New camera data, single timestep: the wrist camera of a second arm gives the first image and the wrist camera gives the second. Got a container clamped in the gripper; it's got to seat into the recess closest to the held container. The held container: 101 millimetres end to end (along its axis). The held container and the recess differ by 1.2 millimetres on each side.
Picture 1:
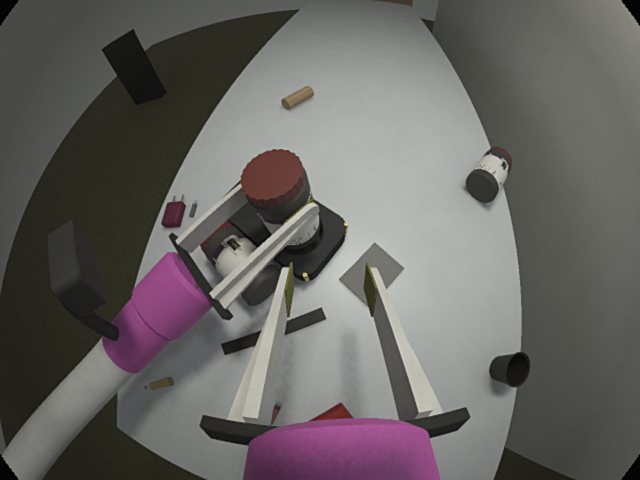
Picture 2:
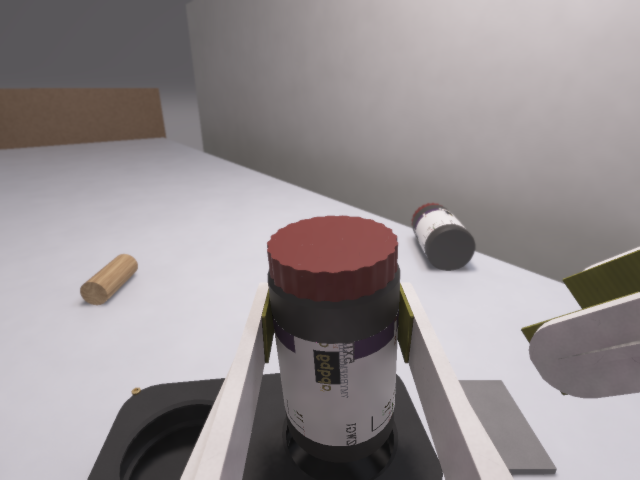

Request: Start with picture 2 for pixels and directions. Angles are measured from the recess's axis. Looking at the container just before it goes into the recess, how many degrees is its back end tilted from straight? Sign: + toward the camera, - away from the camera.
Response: +3°

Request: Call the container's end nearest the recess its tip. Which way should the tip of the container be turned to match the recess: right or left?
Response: Left
